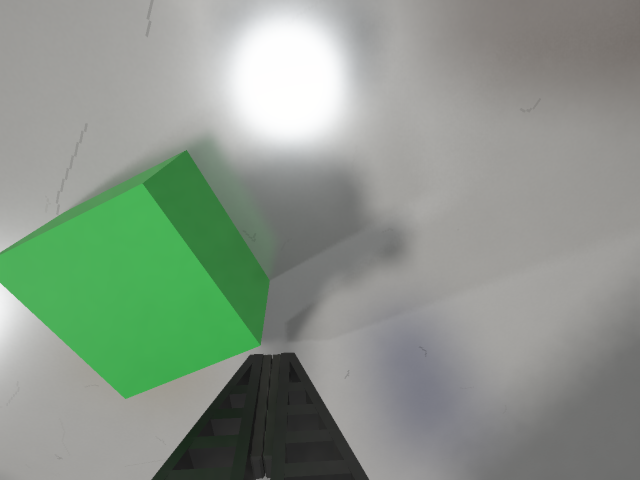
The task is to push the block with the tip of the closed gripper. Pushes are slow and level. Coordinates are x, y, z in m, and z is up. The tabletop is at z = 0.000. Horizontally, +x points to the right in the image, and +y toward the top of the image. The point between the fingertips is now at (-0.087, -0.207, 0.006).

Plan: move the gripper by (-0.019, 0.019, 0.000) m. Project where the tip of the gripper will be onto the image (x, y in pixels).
(191, 309)

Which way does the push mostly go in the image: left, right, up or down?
left

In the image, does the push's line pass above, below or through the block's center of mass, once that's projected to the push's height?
Below it

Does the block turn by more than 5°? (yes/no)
yes
